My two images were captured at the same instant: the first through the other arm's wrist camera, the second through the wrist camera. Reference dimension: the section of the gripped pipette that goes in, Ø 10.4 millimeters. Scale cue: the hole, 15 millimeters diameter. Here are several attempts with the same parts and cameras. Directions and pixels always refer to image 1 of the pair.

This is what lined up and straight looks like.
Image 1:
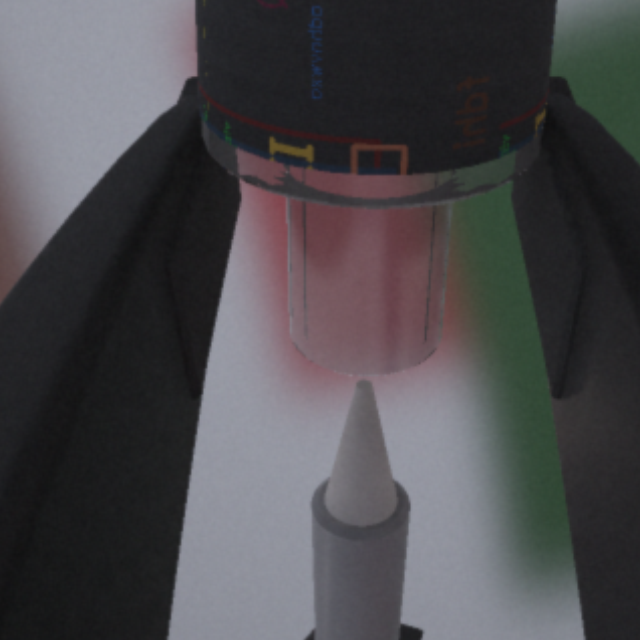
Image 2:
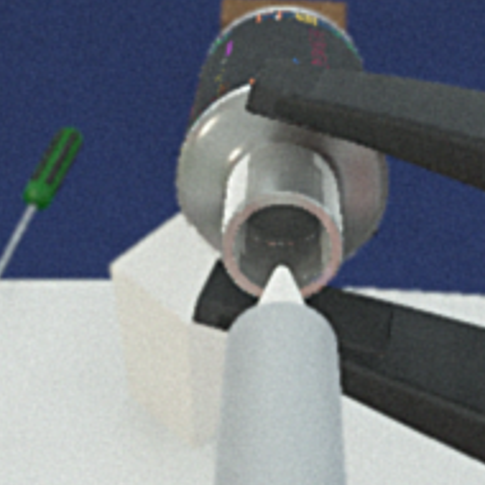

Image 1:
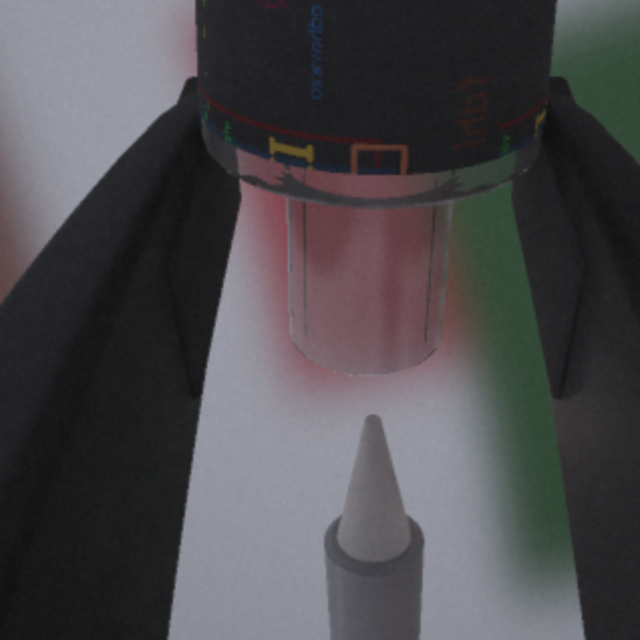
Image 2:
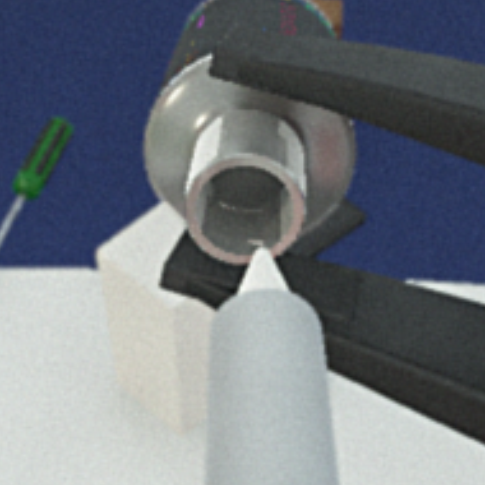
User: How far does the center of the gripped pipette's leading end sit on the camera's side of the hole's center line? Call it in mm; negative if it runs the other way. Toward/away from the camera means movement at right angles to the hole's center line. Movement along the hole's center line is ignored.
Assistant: 3.3
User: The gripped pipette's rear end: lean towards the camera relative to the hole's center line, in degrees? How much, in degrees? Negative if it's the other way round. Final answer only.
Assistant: 3
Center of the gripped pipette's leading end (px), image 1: [372, 419]

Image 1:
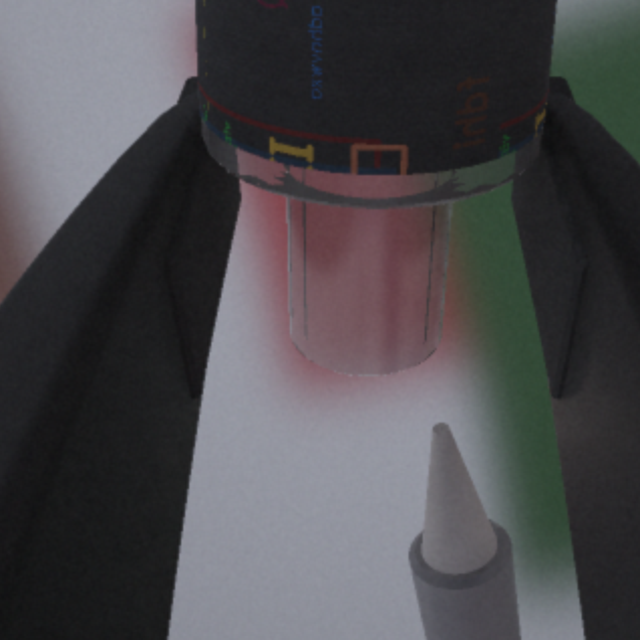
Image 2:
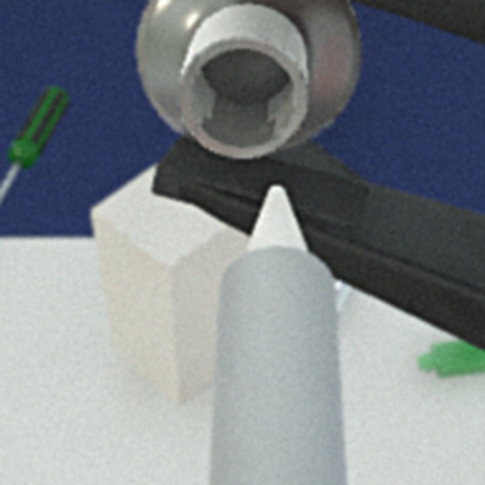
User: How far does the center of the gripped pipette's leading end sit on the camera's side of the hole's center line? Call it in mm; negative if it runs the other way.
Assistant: 6.8
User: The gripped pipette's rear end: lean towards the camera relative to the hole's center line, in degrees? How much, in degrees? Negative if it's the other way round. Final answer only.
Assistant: 3
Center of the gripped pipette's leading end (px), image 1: [440, 428]

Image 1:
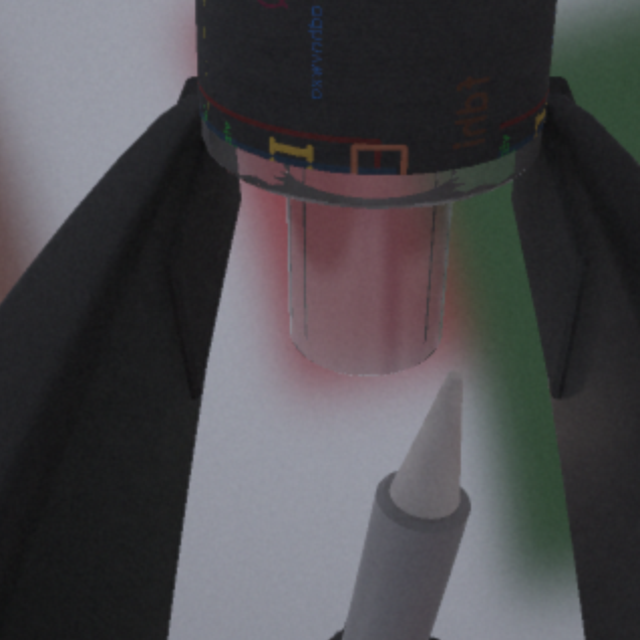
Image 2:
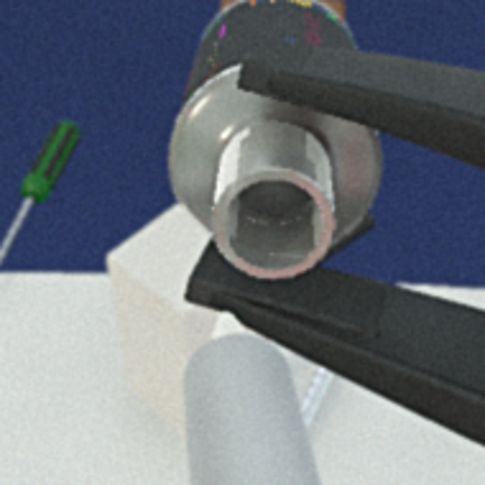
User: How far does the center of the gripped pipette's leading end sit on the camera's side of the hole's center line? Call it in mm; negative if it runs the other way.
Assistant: -4.9
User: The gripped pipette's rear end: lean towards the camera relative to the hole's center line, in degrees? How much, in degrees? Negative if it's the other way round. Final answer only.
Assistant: 5
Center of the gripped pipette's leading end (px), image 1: [455, 375]

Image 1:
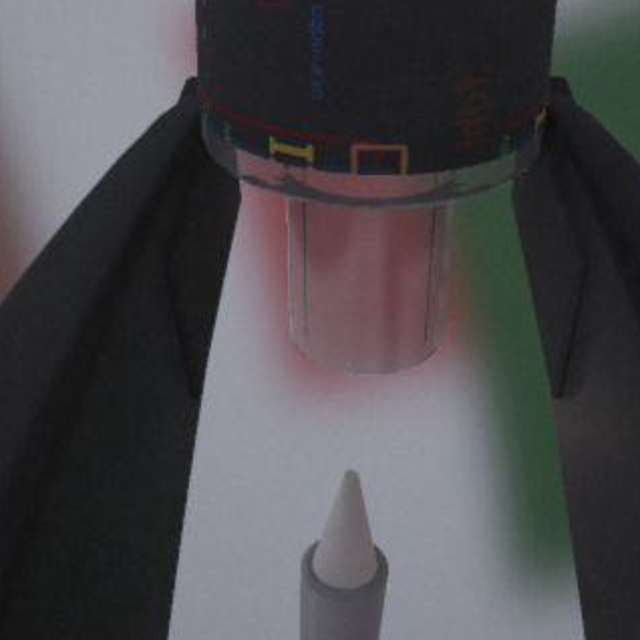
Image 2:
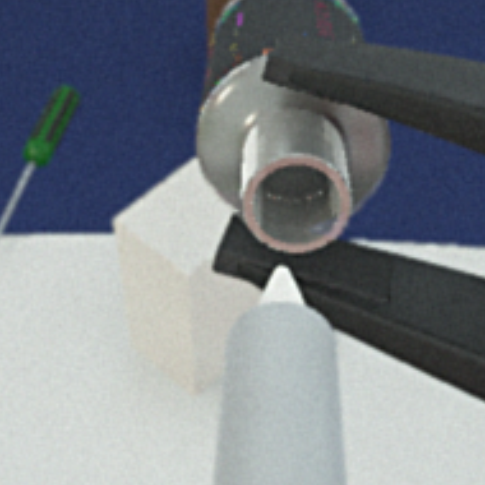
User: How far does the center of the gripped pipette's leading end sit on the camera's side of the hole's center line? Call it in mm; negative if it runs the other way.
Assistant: -3.3
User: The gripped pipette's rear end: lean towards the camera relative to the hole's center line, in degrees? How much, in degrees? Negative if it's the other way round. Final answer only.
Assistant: -1
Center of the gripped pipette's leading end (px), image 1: [351, 475]
